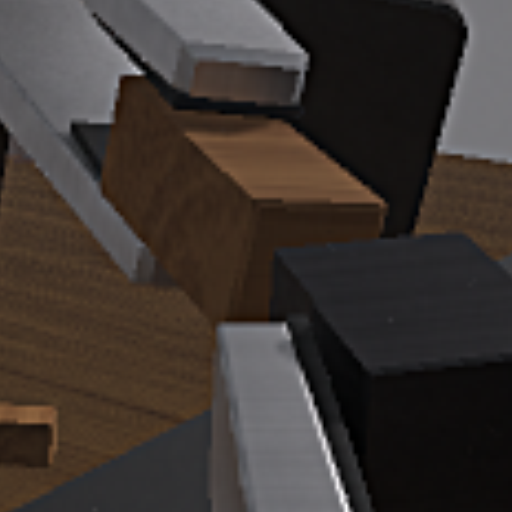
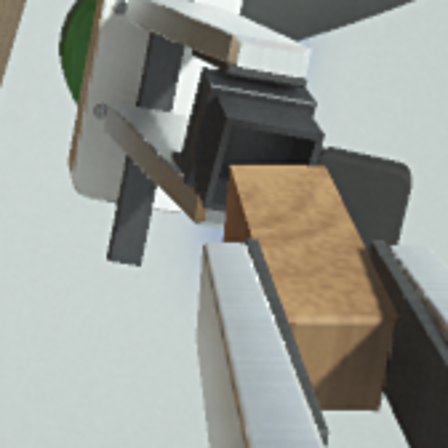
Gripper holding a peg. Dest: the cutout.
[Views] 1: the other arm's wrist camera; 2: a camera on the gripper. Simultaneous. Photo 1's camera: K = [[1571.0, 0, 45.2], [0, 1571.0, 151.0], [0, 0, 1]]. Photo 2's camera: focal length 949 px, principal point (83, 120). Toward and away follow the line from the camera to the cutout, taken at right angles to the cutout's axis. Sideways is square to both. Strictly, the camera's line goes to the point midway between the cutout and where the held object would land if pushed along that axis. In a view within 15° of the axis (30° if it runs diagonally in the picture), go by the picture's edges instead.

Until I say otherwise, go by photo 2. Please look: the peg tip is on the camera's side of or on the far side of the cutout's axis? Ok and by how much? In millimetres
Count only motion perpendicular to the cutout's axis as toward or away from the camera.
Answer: camera's side, 1.8 mm
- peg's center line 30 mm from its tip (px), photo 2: (313, 320)
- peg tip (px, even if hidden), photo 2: (271, 204)
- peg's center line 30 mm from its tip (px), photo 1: (193, 162)
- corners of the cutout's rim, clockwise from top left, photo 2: (232, 125), (316, 140), (293, 217), (211, 203)
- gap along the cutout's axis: 15.3 mm
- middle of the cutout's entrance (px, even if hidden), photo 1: (361, 329)
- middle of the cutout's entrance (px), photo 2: (263, 172)
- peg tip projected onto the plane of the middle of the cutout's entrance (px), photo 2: (254, 166)
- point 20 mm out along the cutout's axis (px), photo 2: (288, 224)
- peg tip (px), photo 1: (307, 273)
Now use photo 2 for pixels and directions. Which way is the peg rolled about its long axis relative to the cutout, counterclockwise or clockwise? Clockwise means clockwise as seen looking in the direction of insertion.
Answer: counterclockwise
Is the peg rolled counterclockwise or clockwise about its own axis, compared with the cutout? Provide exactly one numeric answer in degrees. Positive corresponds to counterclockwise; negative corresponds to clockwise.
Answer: +10
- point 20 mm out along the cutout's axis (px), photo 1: (284, 237)
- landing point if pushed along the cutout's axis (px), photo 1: (368, 346)
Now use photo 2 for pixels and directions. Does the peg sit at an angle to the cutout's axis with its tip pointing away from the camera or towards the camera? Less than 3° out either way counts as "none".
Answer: towards
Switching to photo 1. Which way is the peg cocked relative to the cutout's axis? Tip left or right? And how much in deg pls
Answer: right, 4°
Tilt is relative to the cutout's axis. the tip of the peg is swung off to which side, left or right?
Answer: right
